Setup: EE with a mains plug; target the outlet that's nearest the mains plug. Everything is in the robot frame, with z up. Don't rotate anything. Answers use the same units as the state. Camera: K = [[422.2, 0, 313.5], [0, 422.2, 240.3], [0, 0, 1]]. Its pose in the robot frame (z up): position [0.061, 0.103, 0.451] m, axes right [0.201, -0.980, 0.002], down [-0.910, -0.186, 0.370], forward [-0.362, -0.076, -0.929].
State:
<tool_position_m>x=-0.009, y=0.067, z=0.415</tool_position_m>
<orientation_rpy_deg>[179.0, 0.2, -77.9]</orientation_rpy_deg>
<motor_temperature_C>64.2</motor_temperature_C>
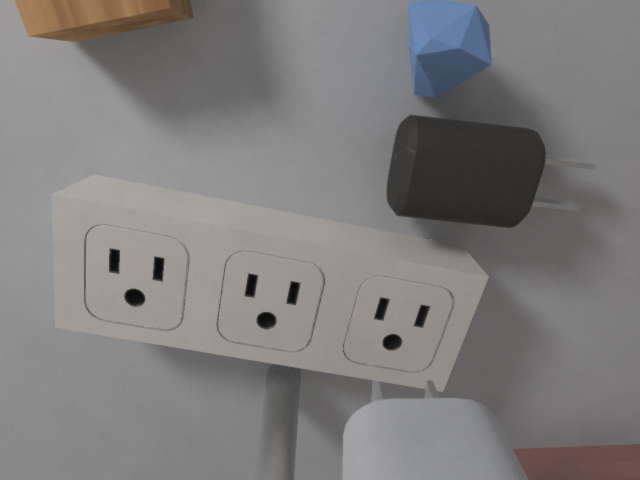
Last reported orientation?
[179.0, 0.2, -77.9]
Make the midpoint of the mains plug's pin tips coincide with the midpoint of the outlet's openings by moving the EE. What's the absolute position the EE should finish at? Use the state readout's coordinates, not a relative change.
x=-0.005, y=0.063, z=0.384
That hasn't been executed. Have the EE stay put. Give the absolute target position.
x=-0.009, y=0.067, z=0.415
